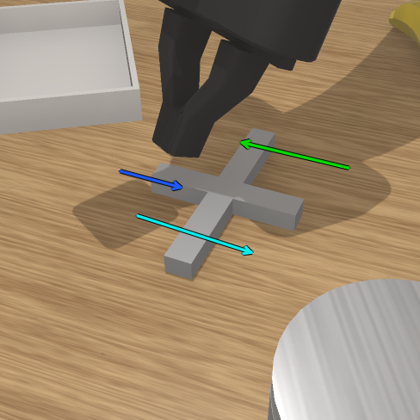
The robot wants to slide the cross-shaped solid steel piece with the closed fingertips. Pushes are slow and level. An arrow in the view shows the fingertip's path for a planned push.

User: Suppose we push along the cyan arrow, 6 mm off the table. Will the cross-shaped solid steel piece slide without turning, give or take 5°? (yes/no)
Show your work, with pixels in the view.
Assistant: The push goes from (137, 215) to (251, 252).
In the view, it goes mostly right.
The center of mass is at (225, 195).
The push's line passes below the center of mass.
Pushing right, below the center of mass, turns it counterclockwise.
Answer: no
